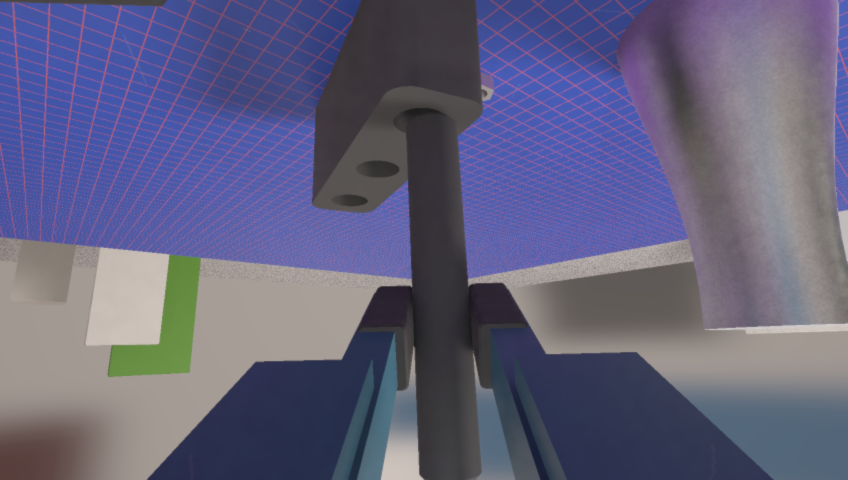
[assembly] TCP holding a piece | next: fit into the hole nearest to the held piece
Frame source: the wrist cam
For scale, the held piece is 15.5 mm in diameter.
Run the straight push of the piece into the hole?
No. Move the piece 3.2 mm left and 2.0 mm away from the camera. Then push it straight in.
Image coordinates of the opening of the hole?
(420, 122)
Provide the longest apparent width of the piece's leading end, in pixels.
39 px
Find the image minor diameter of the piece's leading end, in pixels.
20 px
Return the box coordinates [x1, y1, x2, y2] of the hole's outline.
[393, 107, 447, 135]
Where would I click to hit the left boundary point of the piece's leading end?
(411, 123)
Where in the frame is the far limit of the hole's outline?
(421, 135)
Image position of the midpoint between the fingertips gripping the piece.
(441, 310)
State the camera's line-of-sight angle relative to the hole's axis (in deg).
61 degrees
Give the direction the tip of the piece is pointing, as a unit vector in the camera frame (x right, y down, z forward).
[-0.05, -0.97, 0.25]
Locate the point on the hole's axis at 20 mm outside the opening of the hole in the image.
(422, 183)
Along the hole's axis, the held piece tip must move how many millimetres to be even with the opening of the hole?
1.2 mm
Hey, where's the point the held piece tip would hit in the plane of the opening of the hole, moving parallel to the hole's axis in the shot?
(431, 118)
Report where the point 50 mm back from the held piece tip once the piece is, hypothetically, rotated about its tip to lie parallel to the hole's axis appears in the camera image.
(436, 286)
